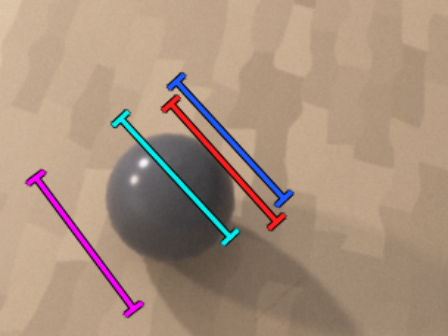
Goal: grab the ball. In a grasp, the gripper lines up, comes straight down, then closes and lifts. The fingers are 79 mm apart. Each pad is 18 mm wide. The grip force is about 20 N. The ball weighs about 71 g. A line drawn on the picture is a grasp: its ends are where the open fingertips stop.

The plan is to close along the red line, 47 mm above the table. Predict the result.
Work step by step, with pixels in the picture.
Open fingertips: (170, 103) and (276, 221)
Way in: clear.
The fingers overlap it by 9 mm from their tips.
They meet a corner or a slope.
That's too steep for friction to hold.
Answer: It slips out as the fingers close.
